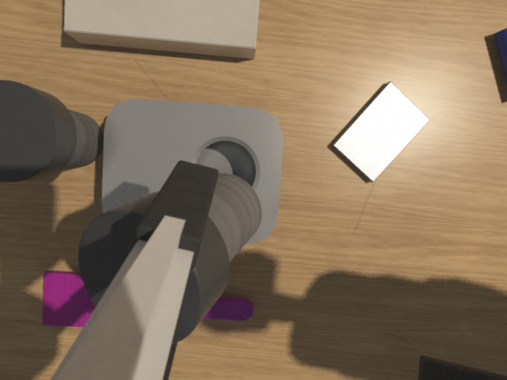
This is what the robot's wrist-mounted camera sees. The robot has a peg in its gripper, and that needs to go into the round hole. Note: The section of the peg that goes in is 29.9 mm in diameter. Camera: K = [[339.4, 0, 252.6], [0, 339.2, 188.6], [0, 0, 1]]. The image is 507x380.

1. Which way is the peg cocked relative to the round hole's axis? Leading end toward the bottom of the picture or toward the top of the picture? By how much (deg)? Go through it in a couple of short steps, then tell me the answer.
Leading end at x=227, y=208
10 mm back along its center line: x=216, y=217
If it were straight, that would be at x=226, y=212
The difference has a component of 5.3 px toward the bottom of the picture
At about 2.61 px/mm, that's 5.3 / 2.61 = 2.0 mm
Its back end leans asin(2.0 / 10) = 12° that way, so its leading end points toward the top of the picture
Answer: up, 12°

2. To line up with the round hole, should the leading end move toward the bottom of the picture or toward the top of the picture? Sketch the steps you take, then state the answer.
Leading end at x=227, y=208, round hole at x=225, y=171
Gap along the axis ≈ 29.6 mm
Pushed straight in, it lands at x=229, y=200
Its miss has a component of 28.6 px toward the bottom of the picture
Scale that way ≈ 2.03 px/mm
Offset = 28.6 / 2.03 = 14.1 mm
Answer: up

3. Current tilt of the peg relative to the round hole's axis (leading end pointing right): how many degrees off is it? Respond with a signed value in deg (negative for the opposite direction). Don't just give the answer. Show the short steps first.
Leading end at x=227, y=208
10 mm back along its center line: x=216, y=217
If it were straight, that would be at x=226, y=212
The difference has a component of 10.3 px left
At about 2.65 px/mm, that's 10.3 / 2.65 = 3.9 mm
Its back end leans asin(3.9 / 10) = 23° that way, so its leading end points right
Answer: 23

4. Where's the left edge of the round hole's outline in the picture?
x=194, y=171

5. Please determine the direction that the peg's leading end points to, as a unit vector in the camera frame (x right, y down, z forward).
[0.35, -0.28, 0.89]

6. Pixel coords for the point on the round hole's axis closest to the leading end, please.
x=222, y=174

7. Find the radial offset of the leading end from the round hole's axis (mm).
14.2 mm
